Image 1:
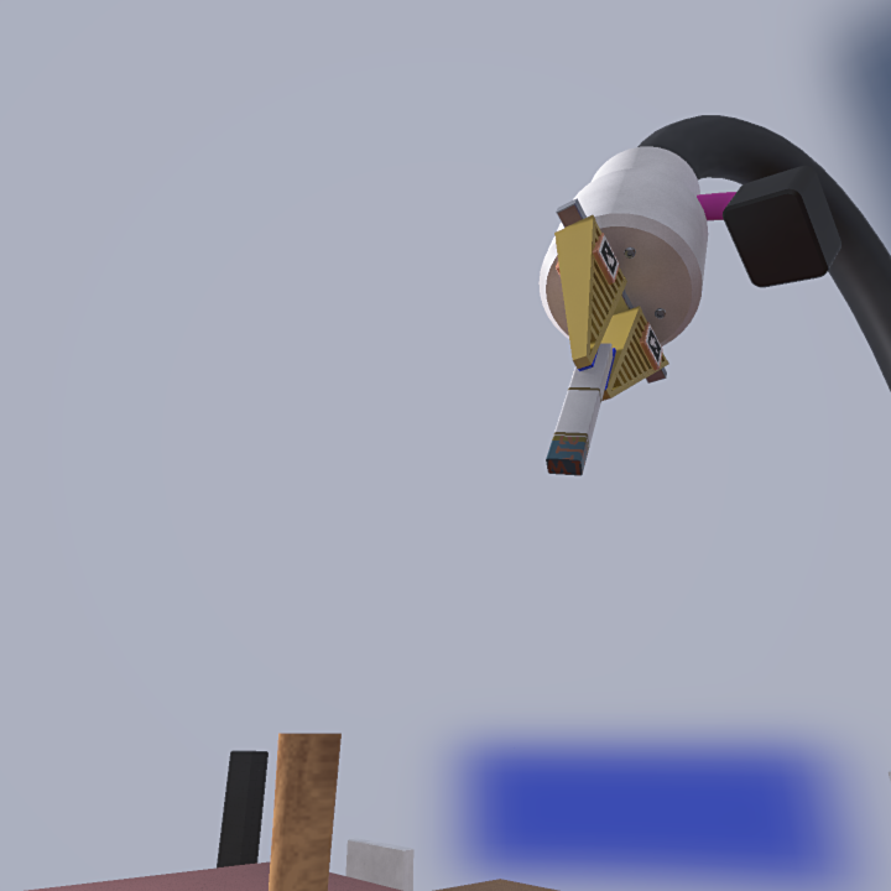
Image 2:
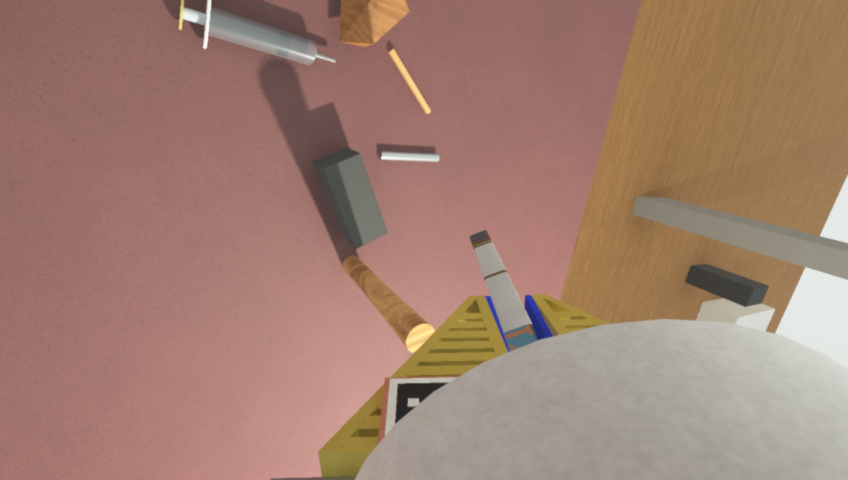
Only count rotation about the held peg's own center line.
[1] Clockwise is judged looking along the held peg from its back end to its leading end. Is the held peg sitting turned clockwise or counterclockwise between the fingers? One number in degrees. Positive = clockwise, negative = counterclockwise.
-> -21
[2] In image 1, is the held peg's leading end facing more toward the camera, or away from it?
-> toward
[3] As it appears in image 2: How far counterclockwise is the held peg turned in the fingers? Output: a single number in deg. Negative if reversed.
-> 21
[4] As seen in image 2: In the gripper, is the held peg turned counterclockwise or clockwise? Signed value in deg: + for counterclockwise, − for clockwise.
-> 21
